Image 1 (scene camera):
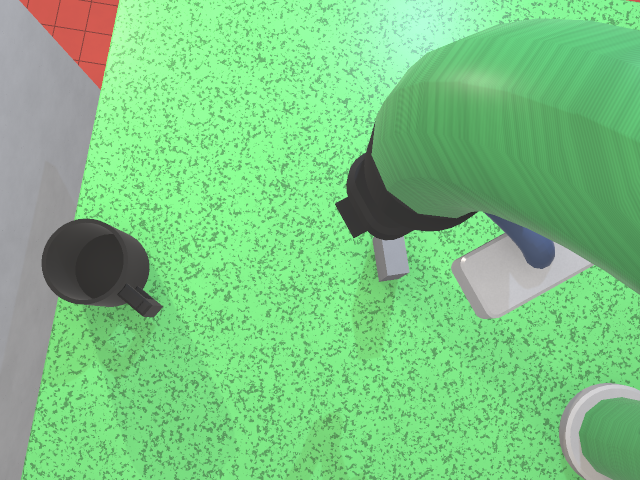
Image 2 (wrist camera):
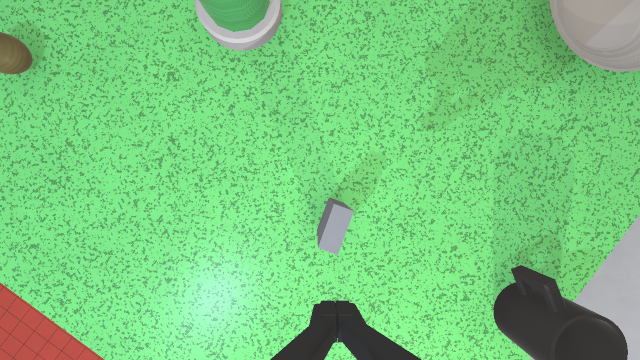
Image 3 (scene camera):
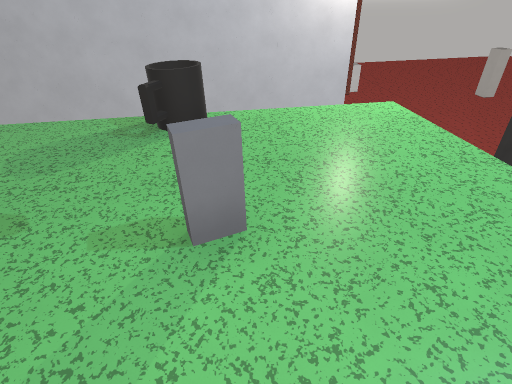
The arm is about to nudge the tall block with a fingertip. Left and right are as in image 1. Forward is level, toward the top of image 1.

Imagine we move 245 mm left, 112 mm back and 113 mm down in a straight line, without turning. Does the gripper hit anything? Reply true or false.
false
